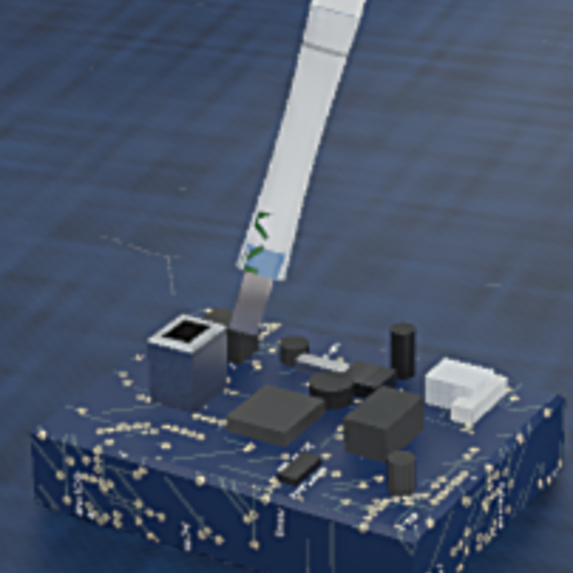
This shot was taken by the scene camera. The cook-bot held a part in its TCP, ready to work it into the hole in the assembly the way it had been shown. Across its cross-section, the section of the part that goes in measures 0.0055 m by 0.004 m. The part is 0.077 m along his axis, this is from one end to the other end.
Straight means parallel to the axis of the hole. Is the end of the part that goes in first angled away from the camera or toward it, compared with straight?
toward
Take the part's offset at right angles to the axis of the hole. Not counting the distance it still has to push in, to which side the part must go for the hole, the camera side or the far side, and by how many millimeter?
To the far side, 2.2 mm.
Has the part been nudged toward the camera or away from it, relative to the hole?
Toward it
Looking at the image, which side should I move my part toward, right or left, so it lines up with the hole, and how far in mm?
Left, 8.0 mm
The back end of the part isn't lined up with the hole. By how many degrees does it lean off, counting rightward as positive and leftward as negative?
+17.2°
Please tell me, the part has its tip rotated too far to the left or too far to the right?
Too far to the left.
